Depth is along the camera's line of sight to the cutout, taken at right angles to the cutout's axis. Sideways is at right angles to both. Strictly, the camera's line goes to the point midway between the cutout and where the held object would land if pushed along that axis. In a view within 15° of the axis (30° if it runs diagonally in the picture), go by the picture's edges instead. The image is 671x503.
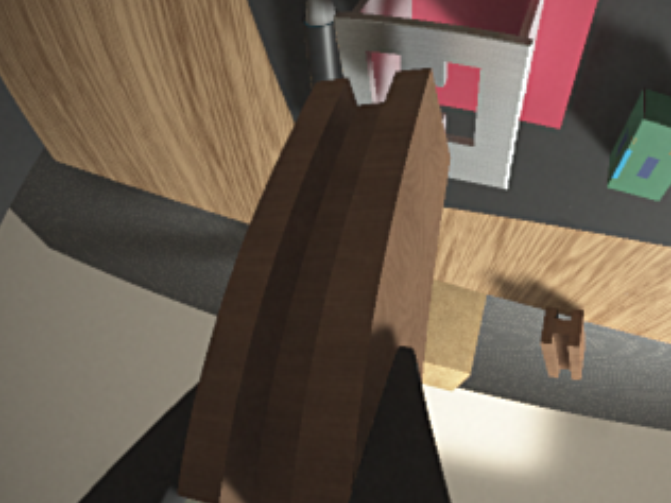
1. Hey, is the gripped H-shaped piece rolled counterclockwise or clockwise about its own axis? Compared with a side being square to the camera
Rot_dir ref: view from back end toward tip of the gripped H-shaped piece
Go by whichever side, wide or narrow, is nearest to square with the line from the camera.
counterclockwise

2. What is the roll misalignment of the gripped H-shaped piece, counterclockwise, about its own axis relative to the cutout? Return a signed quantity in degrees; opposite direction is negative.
+11

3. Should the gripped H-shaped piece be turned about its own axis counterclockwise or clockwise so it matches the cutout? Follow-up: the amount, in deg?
clockwise, 11 degrees

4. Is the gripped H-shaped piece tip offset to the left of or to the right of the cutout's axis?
left

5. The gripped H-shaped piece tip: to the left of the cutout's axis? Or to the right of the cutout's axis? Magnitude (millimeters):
left, 9 mm

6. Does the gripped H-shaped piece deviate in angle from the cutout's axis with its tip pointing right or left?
left

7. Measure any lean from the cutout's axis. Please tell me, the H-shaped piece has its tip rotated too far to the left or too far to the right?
Too far to the left.

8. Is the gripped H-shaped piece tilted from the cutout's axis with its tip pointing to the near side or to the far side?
far side

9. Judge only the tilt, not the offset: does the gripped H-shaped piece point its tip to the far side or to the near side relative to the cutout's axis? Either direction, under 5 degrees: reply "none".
far side

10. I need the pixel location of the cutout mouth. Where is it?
(422, 101)

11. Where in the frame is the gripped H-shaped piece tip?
(385, 120)

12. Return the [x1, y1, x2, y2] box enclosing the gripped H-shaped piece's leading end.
[320, 69, 448, 163]

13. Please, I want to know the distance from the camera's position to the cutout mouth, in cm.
16.7 cm

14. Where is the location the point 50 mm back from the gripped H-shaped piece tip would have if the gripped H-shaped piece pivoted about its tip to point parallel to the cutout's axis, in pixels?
(328, 254)
